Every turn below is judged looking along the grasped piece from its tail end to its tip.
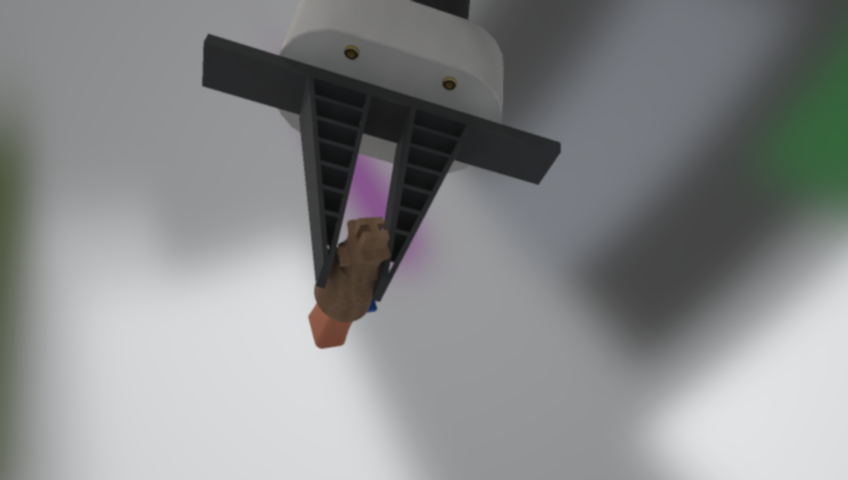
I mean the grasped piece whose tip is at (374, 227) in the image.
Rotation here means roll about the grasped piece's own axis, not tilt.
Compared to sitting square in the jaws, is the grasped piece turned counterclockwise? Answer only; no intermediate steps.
No
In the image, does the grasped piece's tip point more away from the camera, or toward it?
Toward
